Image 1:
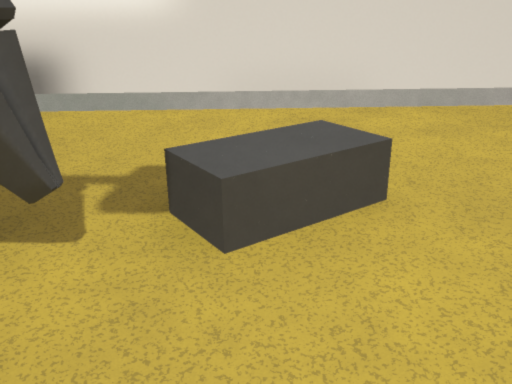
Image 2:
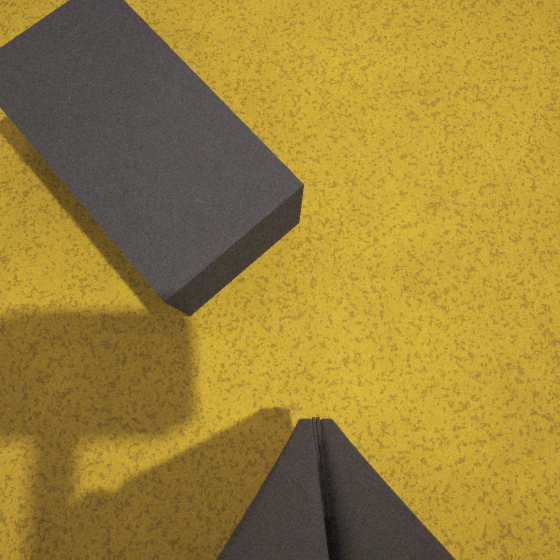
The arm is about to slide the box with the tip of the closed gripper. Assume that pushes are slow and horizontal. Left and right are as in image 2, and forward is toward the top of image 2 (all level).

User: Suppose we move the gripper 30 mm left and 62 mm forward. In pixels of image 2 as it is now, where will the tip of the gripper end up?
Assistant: [217, 232]

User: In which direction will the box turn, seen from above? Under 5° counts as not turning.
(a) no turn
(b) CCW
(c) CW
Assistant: a

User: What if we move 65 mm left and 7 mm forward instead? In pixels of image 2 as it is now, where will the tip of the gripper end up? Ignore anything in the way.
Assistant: [93, 412]

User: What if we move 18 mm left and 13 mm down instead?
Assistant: [257, 429]
